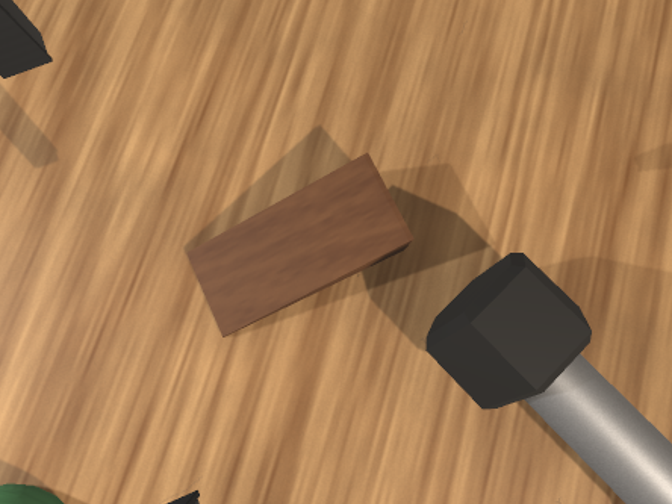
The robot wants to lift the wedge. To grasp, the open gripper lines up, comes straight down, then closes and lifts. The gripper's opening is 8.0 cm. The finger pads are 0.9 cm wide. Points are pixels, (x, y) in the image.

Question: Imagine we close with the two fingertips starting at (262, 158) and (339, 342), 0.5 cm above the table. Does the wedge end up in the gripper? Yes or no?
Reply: Yes
